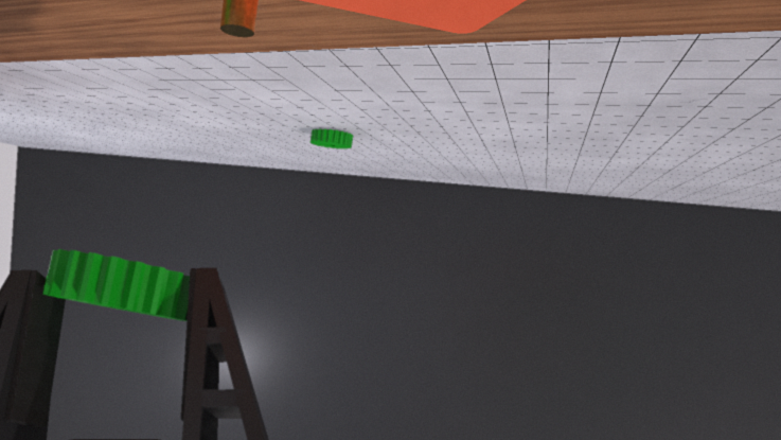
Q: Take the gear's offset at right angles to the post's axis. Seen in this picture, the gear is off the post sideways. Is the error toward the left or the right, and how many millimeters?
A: Toward the left, 14.5 mm
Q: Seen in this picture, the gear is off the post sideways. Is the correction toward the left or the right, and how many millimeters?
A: Toward the right, 14.5 mm
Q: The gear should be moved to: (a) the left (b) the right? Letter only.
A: b
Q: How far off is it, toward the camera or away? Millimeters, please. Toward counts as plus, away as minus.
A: -11.1 mm
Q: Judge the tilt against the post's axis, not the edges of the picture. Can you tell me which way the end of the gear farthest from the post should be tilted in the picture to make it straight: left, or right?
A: Right
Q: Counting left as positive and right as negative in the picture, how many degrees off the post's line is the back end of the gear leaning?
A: 5.8°
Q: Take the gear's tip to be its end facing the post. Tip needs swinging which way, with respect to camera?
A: Toward the camera.
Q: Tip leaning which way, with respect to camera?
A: Away from the camera.
